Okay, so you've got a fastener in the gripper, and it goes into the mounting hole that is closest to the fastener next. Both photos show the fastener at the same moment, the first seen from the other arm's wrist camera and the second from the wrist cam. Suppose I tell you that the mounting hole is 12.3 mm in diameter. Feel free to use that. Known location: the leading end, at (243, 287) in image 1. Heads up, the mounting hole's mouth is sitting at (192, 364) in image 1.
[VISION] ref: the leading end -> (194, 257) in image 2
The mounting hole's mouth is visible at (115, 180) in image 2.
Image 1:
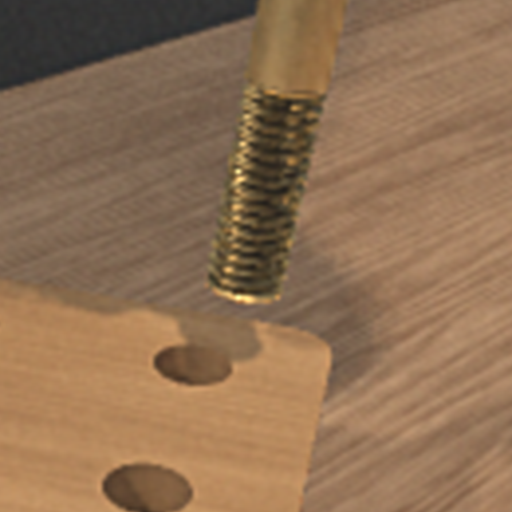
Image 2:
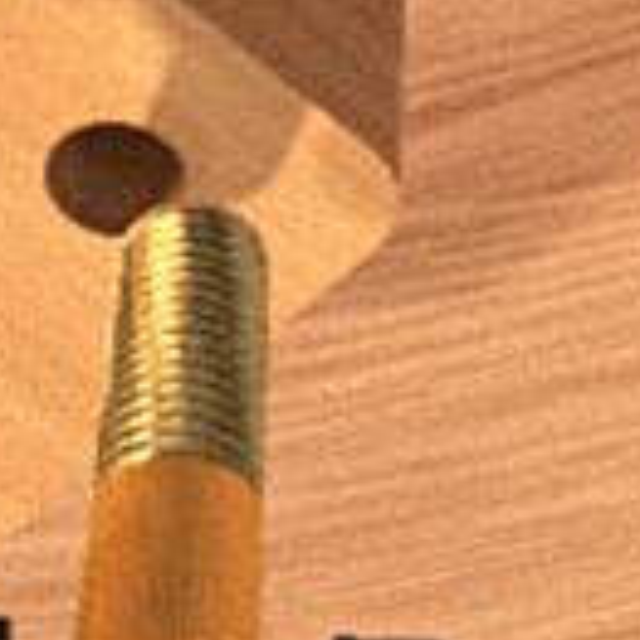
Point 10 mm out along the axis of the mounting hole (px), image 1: (200, 306)
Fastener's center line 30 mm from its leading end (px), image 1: (285, 87)
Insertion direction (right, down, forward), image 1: [-0.07, 0.77, 0.63]
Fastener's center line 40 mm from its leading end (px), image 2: (169, 613)
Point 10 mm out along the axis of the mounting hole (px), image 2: (98, 249)
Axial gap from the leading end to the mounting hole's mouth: 1.1 cm
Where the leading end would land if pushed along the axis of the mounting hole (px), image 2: (209, 178)
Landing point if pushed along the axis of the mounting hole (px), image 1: (233, 353)
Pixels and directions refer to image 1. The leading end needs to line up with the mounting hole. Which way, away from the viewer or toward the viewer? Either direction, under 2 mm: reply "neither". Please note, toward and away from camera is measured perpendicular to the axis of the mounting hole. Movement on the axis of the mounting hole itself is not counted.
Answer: Toward
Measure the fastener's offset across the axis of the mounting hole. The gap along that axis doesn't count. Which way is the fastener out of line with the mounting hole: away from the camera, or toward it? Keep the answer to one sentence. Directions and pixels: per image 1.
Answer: It is out of line away from the camera.
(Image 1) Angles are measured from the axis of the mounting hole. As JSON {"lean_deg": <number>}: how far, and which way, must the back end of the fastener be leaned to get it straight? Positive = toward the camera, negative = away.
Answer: {"lean_deg": 3}
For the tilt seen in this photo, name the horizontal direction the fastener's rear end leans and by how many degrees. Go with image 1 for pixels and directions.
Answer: Right, 3°
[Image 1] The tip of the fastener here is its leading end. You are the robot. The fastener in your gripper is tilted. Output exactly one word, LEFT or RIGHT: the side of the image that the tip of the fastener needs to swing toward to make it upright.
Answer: RIGHT
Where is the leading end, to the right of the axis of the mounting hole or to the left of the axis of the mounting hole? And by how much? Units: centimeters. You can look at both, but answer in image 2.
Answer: Right, 0.8 cm
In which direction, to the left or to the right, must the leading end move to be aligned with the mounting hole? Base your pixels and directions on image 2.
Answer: Left
